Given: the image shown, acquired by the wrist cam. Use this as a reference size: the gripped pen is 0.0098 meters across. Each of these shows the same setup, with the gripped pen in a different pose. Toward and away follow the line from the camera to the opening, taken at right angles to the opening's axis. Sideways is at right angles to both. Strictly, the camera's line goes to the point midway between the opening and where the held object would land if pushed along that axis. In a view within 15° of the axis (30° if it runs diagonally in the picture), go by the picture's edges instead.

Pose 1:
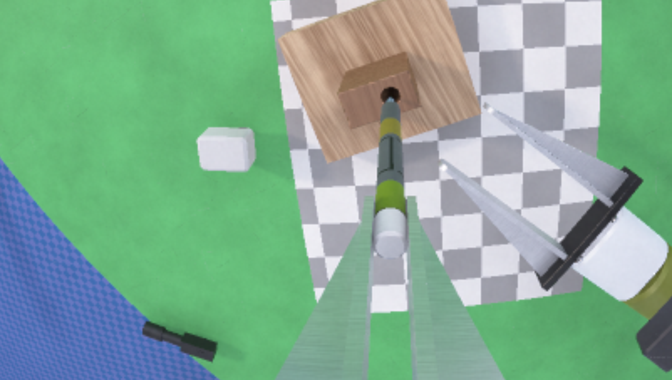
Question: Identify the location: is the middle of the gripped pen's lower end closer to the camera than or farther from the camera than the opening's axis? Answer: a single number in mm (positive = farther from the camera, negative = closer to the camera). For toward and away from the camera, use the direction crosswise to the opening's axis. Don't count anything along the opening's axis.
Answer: 0
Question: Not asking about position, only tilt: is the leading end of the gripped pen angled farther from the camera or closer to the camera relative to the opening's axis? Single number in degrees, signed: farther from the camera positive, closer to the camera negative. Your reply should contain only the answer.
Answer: 0
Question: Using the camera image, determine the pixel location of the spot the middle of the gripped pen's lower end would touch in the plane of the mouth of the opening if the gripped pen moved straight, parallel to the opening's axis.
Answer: (390, 96)

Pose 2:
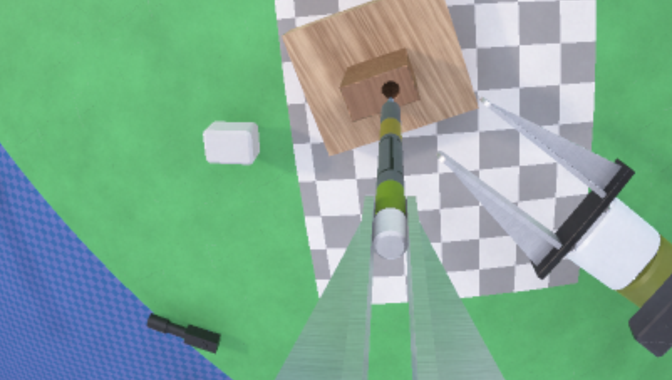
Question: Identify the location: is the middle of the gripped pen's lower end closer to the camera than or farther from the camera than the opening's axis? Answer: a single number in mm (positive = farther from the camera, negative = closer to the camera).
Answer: 0
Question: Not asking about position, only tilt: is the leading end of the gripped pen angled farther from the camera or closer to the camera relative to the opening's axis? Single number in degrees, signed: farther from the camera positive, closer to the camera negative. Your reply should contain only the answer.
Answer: 0
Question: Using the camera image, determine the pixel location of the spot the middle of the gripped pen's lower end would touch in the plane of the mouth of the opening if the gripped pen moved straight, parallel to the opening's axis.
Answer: (390, 90)

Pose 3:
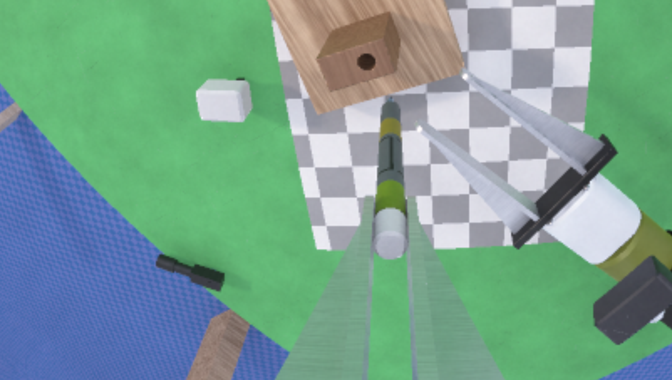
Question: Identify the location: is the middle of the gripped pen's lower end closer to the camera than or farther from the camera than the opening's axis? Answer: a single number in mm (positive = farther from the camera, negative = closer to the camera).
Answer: 10
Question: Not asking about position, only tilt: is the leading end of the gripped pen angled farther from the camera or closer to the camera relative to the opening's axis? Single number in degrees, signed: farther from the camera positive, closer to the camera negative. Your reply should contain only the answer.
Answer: 10
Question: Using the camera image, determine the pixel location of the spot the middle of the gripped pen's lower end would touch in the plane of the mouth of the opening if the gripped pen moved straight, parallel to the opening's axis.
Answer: (392, 83)

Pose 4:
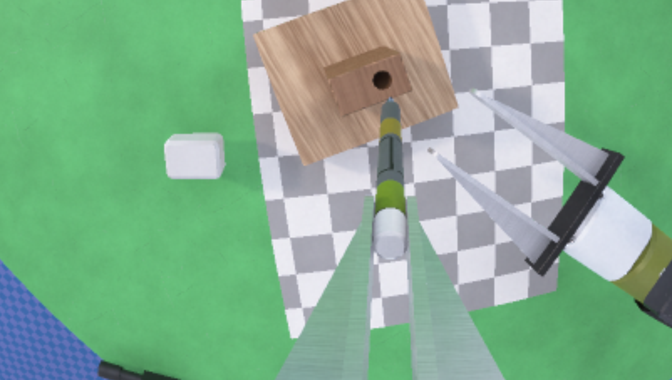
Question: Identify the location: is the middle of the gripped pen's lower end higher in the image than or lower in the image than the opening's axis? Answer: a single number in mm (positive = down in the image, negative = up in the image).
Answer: 10
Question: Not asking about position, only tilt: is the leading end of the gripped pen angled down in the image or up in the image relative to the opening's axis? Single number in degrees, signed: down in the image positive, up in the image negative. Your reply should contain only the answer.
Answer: -6
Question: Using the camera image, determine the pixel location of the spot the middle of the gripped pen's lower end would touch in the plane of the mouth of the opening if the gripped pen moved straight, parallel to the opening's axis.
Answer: (390, 97)

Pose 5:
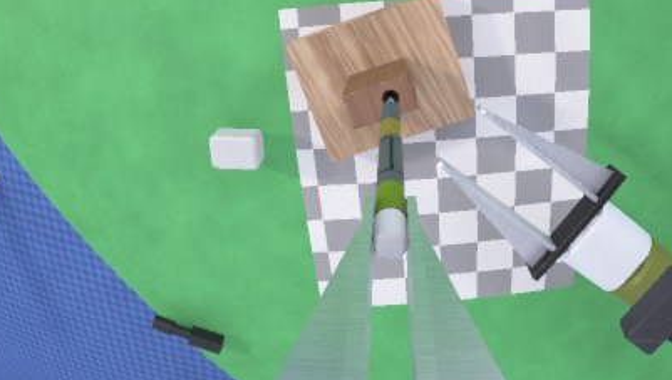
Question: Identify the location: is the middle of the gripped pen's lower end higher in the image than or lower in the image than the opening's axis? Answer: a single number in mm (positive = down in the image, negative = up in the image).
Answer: -8
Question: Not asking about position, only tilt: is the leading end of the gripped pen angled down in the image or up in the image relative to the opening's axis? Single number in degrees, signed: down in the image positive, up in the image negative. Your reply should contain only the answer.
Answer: -1
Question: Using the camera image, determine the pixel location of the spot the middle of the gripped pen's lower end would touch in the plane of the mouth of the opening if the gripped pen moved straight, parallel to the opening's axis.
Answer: (390, 86)

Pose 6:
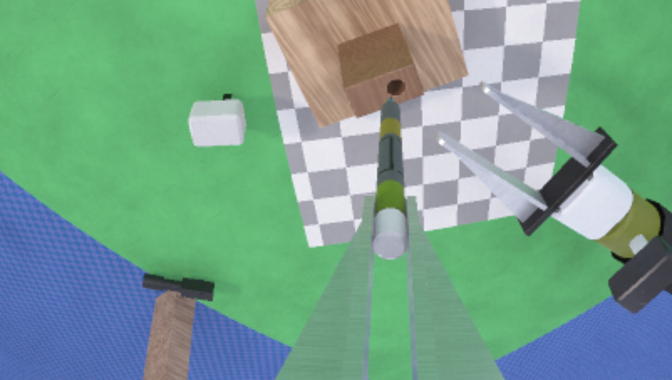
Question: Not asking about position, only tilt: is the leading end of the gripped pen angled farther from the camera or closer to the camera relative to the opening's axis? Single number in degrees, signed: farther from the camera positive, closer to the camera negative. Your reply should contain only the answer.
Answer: 19
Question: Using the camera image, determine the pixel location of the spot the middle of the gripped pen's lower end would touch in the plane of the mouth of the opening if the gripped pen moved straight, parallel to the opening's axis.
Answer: (388, 89)

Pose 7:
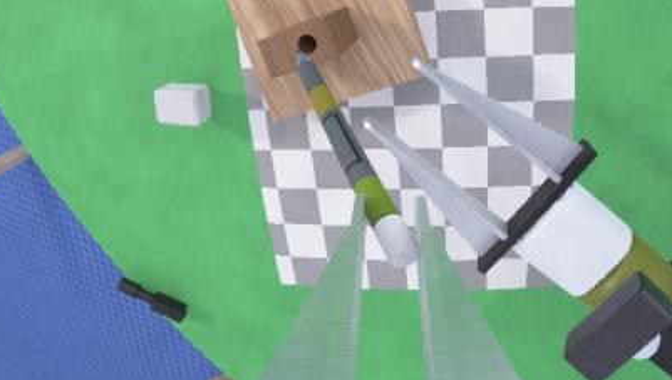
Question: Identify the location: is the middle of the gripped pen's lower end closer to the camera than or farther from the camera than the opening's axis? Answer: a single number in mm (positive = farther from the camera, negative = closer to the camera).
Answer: 3
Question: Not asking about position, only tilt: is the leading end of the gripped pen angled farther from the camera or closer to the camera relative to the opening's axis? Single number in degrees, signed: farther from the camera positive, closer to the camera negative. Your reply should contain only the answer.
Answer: 19
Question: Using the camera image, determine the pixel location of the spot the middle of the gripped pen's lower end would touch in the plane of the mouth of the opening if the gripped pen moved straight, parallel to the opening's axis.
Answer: (303, 46)

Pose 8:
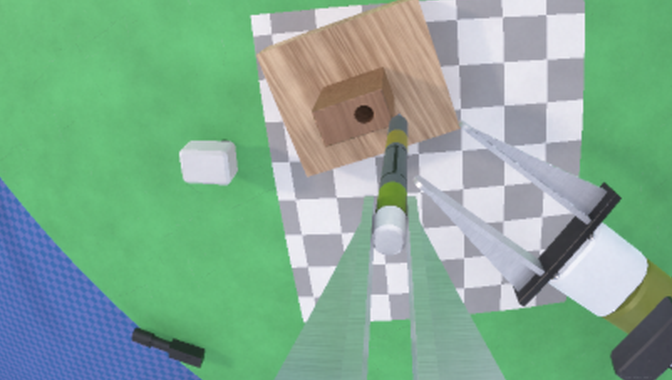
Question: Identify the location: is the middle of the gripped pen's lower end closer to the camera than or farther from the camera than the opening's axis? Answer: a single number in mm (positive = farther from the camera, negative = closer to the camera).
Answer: -2
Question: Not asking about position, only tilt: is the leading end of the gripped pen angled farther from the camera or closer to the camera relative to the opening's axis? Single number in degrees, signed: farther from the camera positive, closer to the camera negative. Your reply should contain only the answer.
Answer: 4
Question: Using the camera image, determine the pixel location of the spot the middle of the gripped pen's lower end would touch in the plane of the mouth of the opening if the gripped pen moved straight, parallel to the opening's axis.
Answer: (399, 113)
